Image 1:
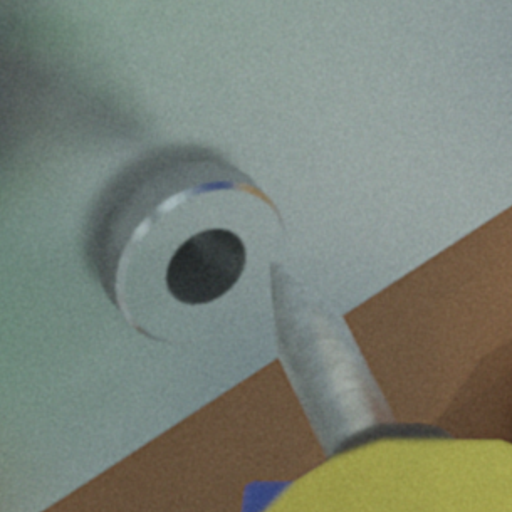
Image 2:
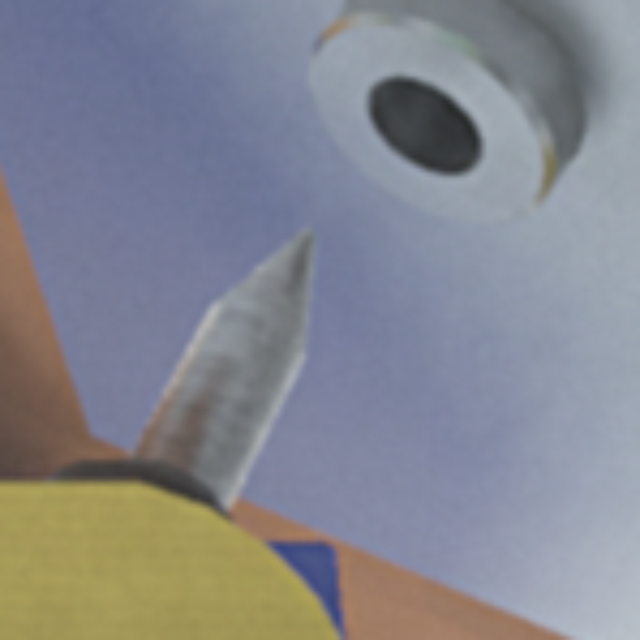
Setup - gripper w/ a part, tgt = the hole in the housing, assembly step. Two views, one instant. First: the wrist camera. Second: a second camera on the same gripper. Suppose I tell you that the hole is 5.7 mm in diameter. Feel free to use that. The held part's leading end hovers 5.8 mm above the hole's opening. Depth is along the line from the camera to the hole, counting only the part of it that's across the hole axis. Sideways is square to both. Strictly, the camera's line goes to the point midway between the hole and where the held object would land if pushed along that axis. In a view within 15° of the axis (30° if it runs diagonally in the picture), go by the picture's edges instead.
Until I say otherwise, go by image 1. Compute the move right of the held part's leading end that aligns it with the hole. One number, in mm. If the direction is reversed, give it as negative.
-3.2

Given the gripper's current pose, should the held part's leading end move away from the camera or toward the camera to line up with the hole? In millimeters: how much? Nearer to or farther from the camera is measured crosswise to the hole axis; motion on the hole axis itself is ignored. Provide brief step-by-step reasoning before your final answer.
Image 1: leading end at (274,264), hole at (206,266)
Image 2: leading end at (309,233), hole at (424,126)
Let g be the gap along the axis, d the offset away from image 1's camera, and s the offset to the right in image 1
s ≈ 3.2 mm
In image 1 it looks 2.6 mm out along the axis: 0.66 g + 0.75 d - 0.02 s = 2.6
In image 2 it looks 6.6 mm out along the axis: 0.8 g - 0.42 d + 0.42 s = 6.6
Solving: g = 5.8 mm, d = -1.5 mm
Final answer: Away, 1.5 mm
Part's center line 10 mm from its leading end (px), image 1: (331,379)
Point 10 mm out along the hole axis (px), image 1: (280,349)
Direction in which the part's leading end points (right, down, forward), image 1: [-0.41, -0.61, 0.68]
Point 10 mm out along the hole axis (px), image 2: (306,285)
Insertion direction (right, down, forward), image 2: [0.56, -0.64, 0.53]
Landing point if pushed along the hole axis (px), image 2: (375,146)
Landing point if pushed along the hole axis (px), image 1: (232,220)

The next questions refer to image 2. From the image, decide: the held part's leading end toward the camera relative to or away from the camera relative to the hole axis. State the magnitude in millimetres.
Away, 3.3 mm

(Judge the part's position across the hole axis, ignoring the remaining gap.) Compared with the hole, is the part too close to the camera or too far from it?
Too far

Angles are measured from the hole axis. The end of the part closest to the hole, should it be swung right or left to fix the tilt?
It should be swung right.

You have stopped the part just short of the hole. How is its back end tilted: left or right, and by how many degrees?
Right, 7°
